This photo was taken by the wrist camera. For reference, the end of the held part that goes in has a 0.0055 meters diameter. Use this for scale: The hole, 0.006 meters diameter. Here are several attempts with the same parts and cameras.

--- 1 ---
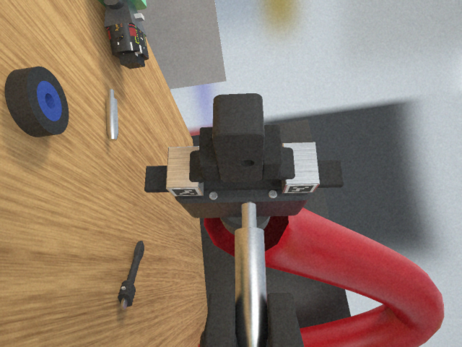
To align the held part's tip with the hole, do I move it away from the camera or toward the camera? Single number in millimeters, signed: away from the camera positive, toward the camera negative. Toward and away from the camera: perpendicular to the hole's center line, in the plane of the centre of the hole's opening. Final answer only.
3.8
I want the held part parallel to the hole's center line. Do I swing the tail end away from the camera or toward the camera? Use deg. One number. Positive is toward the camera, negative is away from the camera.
-1
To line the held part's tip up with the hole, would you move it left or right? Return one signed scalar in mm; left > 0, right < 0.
0.0
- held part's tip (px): (248, 203)
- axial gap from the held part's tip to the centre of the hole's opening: 19.3 mm

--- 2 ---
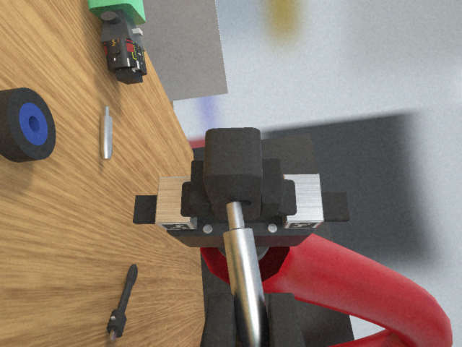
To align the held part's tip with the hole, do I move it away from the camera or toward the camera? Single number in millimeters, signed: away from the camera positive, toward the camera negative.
2.1
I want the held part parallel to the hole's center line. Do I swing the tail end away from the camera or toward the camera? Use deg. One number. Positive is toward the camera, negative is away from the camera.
8
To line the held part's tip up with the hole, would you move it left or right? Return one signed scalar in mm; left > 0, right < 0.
-3.9
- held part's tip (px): (233, 201)
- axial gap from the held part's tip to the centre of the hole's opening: 0.5 mm

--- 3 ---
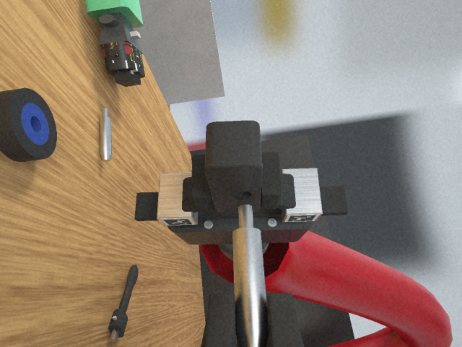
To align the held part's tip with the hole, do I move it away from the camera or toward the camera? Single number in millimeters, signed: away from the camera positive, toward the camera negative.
-3.7
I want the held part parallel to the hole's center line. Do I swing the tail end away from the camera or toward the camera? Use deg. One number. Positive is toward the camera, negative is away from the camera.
-3
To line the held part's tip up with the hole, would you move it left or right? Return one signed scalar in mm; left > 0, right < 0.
0.3
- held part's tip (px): (245, 205)
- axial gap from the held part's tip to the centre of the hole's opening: 2.9 mm

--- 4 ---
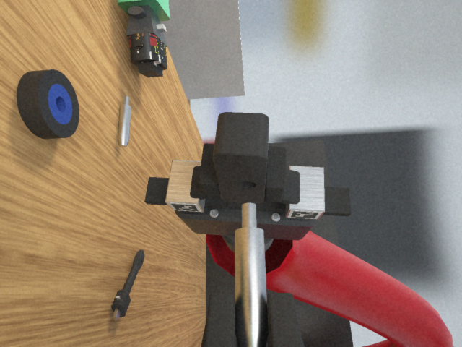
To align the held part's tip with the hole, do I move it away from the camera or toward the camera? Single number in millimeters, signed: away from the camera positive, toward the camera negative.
2.0
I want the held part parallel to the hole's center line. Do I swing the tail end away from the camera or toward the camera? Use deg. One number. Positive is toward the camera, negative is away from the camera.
1
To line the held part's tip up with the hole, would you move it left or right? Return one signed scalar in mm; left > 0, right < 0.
0.4
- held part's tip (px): (248, 203)
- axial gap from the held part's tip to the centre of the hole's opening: 8.9 mm

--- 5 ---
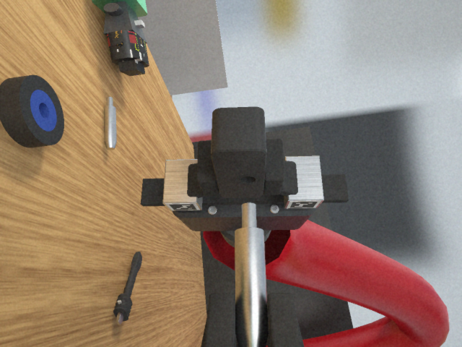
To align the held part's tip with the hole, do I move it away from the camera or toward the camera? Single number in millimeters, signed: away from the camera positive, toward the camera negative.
0.0
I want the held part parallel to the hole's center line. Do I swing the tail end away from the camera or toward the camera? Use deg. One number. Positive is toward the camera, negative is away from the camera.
0
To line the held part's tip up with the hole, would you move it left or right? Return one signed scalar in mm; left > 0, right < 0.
0.0
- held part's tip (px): (248, 203)
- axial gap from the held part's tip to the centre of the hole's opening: 10.0 mm
